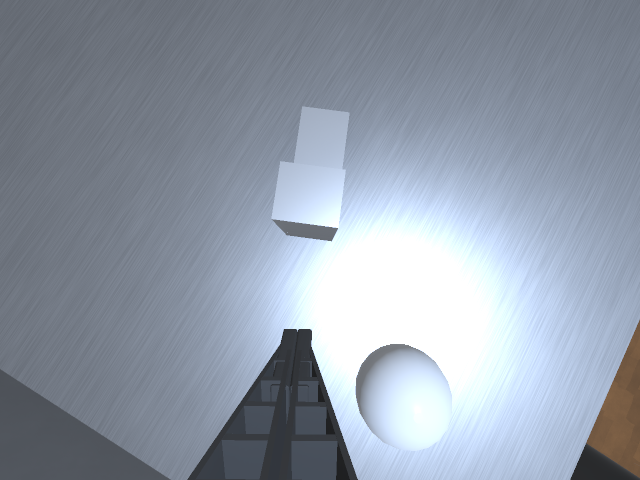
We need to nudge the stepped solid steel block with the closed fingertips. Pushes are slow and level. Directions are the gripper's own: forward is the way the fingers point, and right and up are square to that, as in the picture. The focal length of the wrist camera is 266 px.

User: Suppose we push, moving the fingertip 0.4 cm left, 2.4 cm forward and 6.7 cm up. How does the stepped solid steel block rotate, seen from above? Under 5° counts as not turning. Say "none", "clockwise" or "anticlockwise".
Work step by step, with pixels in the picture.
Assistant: The push goes from [297, 345] to [292, 206].
In the picture, it goes mostly up.
The center of mass is at [314, 187].
The push's line passes left of the center of mass.
Pushing up, left of the center of mass, turns it clockwise.
Answer: clockwise

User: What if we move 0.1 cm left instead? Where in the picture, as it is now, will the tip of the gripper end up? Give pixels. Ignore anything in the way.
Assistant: [296, 345]
